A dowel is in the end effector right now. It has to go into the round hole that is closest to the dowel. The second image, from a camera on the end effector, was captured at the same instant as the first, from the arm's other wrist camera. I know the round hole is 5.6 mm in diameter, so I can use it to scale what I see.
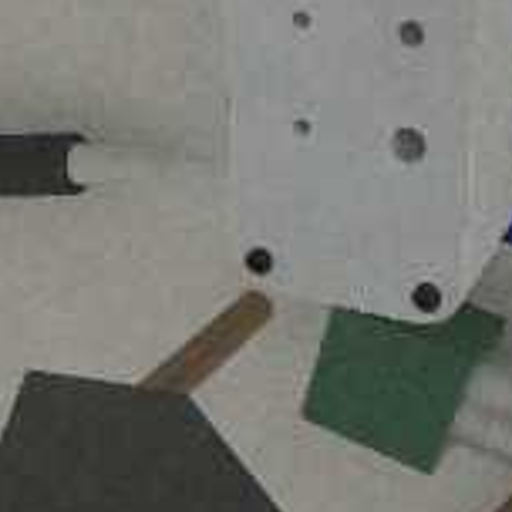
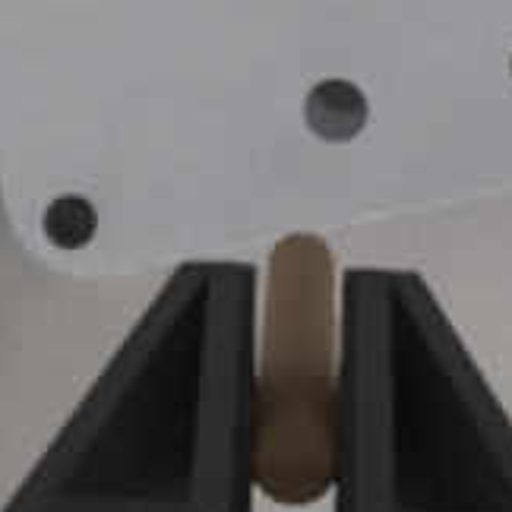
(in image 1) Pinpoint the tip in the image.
(258, 305)

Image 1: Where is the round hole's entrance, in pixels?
(408, 145)

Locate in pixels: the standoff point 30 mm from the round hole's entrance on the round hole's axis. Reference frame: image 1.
(329, 231)

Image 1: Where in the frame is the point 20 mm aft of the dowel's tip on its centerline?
(168, 384)

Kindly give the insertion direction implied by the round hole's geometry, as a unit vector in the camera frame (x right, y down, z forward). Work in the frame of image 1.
[0.54, -0.37, 0.76]

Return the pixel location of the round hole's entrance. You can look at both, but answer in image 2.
(335, 110)

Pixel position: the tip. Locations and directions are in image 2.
(301, 264)

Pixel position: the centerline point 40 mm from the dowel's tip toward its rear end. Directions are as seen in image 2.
(294, 452)

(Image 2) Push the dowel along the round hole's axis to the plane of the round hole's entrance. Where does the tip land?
(344, 111)

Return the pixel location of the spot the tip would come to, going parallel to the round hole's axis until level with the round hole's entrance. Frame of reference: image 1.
(409, 141)

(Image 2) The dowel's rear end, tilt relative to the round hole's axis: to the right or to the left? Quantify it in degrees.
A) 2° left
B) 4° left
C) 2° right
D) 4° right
D

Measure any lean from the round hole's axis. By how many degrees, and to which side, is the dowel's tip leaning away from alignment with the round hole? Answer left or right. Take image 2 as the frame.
4 degrees, left

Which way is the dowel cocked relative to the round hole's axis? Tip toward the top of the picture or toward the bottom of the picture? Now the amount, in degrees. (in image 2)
Down, 2°

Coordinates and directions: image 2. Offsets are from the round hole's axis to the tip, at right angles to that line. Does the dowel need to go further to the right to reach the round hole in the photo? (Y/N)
N

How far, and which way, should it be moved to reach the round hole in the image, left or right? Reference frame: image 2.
0.8 mm left

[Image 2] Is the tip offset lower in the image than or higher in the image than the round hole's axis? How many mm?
Lower, 0.1 mm
